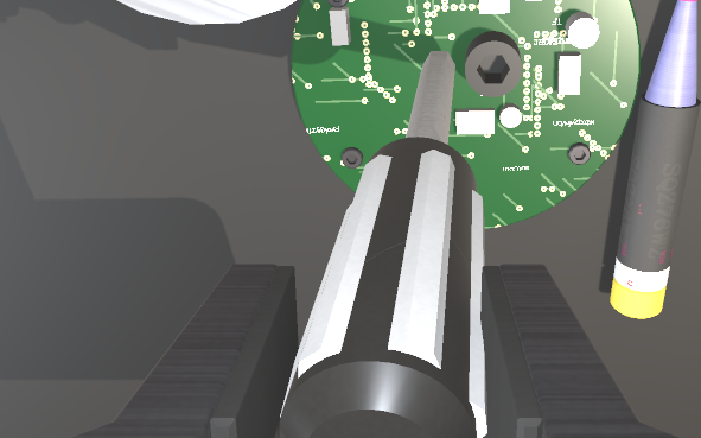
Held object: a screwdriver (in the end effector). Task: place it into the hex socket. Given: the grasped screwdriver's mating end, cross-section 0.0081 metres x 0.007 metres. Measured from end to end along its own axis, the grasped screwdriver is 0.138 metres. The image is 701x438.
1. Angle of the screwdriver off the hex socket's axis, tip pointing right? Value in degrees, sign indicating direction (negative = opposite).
0
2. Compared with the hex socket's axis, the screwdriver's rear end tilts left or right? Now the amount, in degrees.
0°
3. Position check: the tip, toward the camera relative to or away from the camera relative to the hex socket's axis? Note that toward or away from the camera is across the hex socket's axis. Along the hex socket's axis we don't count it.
toward
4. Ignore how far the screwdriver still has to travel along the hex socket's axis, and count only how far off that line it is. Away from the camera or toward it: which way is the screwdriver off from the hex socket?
toward
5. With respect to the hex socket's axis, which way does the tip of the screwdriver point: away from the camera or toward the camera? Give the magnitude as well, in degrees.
0°
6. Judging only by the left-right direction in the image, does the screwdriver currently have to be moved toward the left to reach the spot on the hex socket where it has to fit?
No
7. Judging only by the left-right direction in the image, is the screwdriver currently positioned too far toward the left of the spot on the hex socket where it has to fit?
Yes
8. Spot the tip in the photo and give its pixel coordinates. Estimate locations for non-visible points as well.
(439, 64)
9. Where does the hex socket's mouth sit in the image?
(493, 69)
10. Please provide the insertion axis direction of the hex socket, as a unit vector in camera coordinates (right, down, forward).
[0.08, -0.45, 0.89]
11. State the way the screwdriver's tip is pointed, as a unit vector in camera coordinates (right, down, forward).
[0.08, -0.45, 0.89]
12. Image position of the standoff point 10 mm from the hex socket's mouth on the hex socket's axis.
(494, 81)
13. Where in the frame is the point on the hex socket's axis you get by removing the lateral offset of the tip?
(493, 69)
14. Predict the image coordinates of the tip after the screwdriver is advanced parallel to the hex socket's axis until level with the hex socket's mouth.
(439, 64)
